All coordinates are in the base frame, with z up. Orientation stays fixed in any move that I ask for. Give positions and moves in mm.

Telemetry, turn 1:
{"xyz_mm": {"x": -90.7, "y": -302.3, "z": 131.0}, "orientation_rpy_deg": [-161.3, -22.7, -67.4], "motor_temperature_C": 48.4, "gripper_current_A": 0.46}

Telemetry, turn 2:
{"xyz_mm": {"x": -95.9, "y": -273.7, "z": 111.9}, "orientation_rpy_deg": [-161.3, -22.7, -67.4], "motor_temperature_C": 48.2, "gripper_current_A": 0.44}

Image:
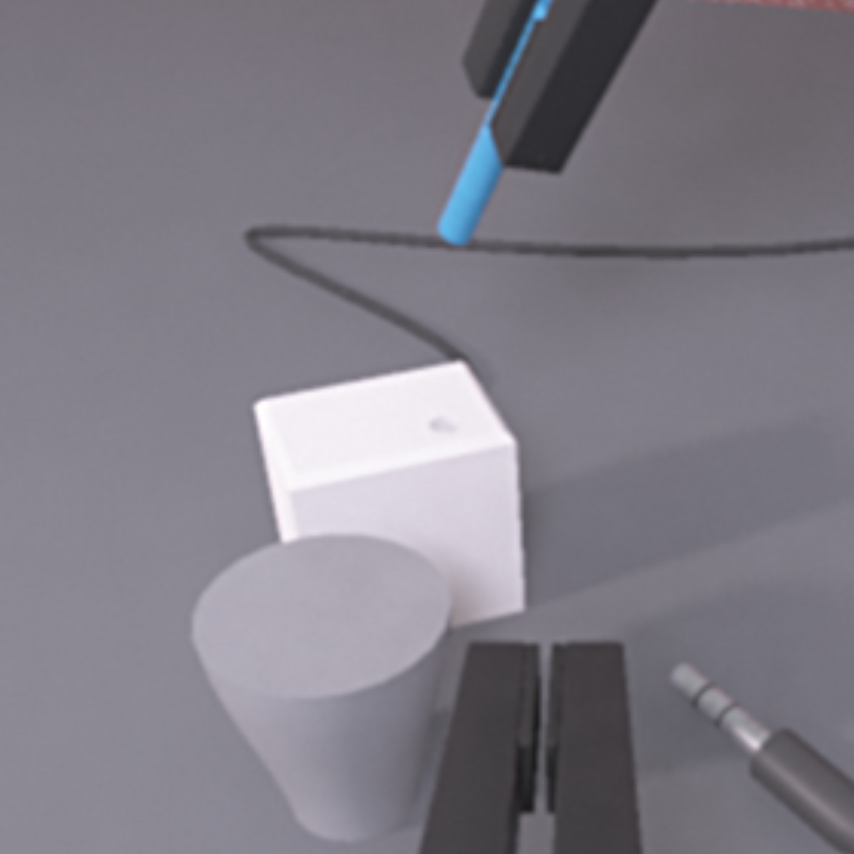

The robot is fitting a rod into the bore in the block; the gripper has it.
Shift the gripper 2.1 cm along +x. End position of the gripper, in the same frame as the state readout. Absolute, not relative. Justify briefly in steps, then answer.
Now at {"x": -95.9, "y": -273.7, "z": 111.9}
Move by {"x": 21.0, "y": 0.0, "z": 0.0}
x: -95.9 + 21.0 = -74.9
y: -273.7 + 0.0 = -273.7
z: 111.9 + 0.0 = 111.9
So: {"x": -74.9, "y": -273.7, "z": 111.9}

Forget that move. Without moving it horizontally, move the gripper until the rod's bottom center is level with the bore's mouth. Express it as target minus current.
{"x": 0.0, "y": 0.0, "z": -37.8}
